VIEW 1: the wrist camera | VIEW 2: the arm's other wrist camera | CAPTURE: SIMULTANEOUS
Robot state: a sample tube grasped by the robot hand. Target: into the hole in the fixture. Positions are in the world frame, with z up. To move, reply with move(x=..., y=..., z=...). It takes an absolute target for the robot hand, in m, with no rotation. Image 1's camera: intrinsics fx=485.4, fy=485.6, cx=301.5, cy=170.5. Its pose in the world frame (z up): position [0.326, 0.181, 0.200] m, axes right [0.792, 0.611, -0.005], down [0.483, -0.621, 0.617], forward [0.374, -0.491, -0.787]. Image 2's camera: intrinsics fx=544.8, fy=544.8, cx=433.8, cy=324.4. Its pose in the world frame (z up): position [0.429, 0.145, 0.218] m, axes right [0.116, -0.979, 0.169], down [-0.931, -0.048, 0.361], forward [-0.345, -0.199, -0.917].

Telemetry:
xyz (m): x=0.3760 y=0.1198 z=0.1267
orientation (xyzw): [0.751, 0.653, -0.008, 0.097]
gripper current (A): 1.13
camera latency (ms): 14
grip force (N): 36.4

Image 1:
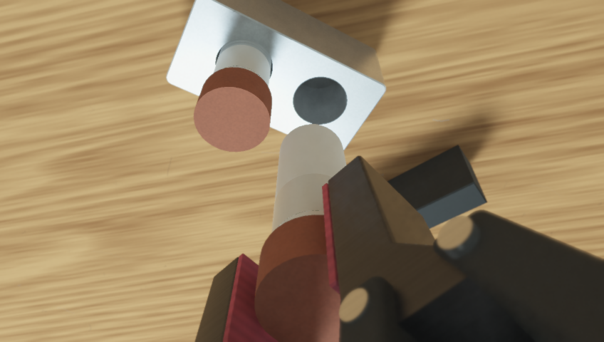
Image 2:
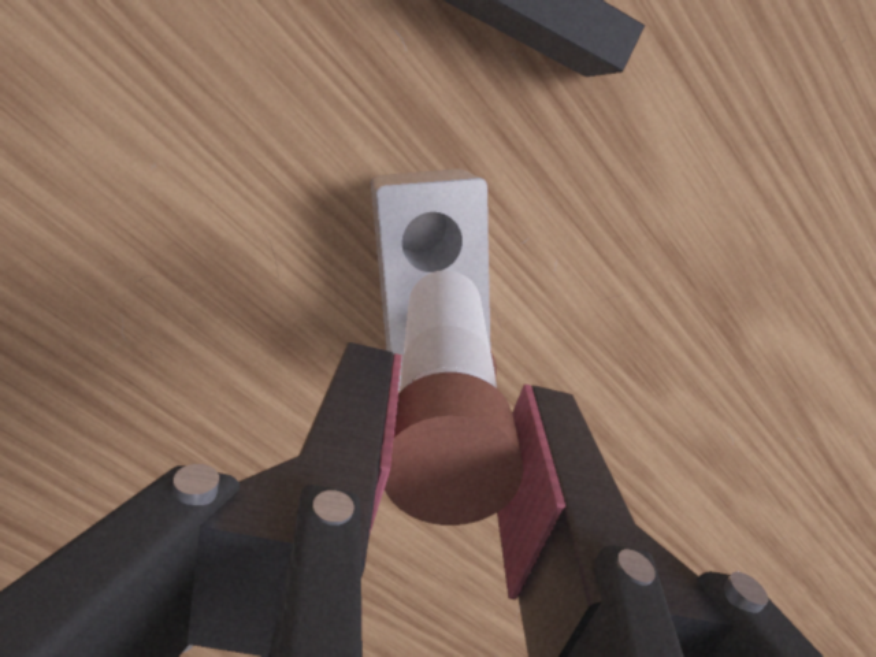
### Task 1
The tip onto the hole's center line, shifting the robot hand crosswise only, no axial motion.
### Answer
move(x=0.3833, y=0.1167, z=0.1267)
